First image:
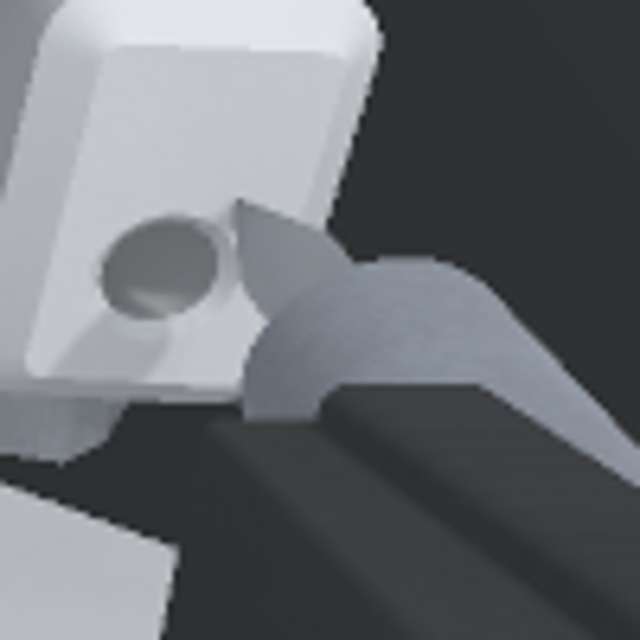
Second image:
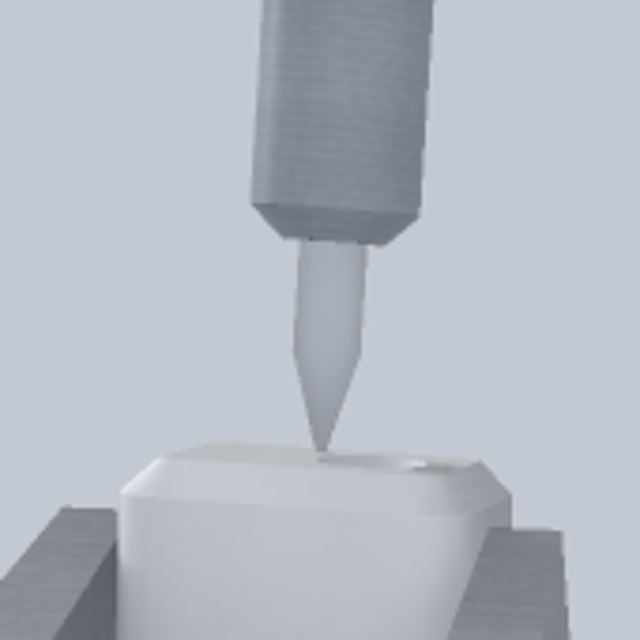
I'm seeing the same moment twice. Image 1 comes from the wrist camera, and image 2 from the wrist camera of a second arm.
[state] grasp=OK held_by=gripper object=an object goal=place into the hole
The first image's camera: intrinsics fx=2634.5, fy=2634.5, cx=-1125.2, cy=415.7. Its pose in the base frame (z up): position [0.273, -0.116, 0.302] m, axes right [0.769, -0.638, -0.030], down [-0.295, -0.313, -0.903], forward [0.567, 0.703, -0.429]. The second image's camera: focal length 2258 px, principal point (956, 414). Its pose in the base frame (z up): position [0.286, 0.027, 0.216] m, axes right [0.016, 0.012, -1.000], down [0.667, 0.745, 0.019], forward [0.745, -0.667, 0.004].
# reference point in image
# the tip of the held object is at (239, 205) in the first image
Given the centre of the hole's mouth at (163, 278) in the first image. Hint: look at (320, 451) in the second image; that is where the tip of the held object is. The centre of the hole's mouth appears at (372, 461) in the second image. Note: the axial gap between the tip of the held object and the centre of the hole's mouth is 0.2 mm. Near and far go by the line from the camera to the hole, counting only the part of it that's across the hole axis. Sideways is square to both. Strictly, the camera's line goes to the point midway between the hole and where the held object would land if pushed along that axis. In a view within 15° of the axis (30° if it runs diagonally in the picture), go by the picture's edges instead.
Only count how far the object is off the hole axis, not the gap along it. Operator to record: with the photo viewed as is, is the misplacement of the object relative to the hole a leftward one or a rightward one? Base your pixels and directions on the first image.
Rightward
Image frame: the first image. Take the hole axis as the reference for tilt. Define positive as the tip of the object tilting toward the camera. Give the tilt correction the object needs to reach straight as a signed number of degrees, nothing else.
-2
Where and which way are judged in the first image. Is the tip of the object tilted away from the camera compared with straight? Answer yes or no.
no
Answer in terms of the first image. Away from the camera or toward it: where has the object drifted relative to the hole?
Toward it
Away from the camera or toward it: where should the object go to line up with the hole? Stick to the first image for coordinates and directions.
Away from it
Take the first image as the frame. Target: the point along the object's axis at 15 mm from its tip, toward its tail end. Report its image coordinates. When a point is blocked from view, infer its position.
(370, 366)
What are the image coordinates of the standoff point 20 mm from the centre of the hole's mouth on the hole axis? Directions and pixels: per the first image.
(313, 503)
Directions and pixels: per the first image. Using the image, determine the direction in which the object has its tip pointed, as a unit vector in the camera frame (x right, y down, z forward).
[0.08, -0.51, 0.85]
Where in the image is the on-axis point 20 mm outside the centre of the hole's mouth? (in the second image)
(386, 139)
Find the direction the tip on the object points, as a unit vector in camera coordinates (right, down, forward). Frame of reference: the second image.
[-0.08, 1.00, 0.04]
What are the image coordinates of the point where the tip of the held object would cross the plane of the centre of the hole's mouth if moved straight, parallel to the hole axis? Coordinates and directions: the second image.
(320, 453)
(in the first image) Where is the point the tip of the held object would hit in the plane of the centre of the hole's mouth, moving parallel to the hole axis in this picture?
(238, 203)
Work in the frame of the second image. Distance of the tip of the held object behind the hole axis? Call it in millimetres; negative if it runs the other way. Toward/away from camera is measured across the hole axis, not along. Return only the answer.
3.4
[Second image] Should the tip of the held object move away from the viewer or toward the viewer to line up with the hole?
Toward
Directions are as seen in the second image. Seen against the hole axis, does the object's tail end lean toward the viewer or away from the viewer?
Away
